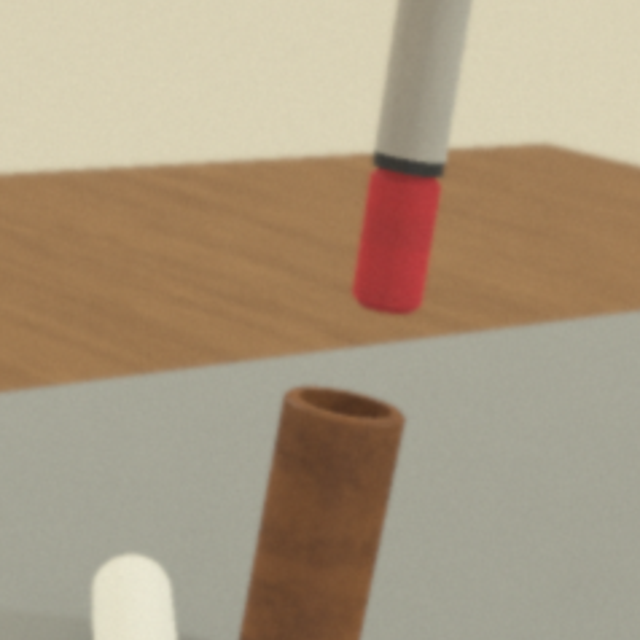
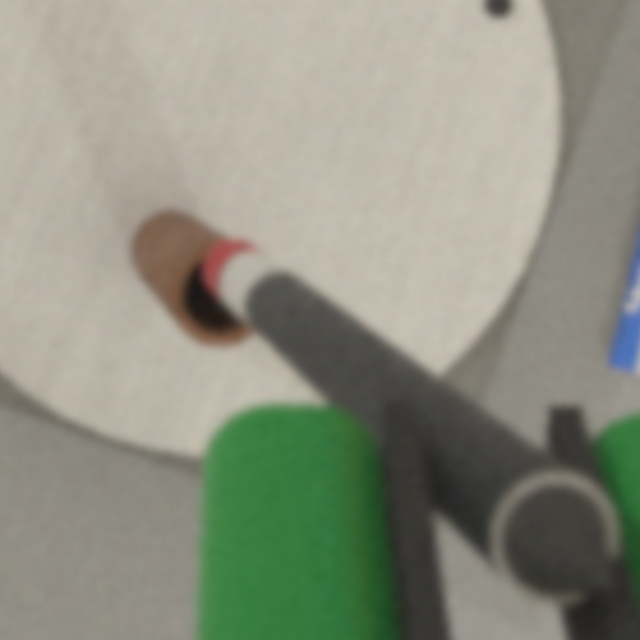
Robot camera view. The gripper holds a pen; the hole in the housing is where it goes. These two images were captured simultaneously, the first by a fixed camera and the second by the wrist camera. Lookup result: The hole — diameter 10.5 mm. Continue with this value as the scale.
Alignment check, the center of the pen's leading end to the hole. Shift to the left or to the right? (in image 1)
Left
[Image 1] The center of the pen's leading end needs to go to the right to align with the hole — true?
No
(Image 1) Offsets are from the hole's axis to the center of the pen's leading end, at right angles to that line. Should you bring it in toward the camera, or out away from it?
Out away from it
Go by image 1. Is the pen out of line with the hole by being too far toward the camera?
Yes
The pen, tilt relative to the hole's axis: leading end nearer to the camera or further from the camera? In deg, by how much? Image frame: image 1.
1 degree nearer
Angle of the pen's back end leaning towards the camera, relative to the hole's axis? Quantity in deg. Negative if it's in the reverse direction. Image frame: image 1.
-1
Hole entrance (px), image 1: (345, 404)
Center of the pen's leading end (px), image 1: (385, 308)
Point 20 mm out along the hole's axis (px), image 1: (380, 225)
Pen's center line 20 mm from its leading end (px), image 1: (415, 119)
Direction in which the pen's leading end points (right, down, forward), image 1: [-0.17, 0.92, 0.36]
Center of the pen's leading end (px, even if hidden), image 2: (233, 267)
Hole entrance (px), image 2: (221, 294)
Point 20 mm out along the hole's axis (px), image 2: (239, 310)
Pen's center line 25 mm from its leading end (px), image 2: (263, 293)
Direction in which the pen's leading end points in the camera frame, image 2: [-0.17, 0.05, 0.98]
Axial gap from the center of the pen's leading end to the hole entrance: 12.1 mm
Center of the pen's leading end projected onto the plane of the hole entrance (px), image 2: (223, 260)
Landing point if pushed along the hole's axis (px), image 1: (363, 416)
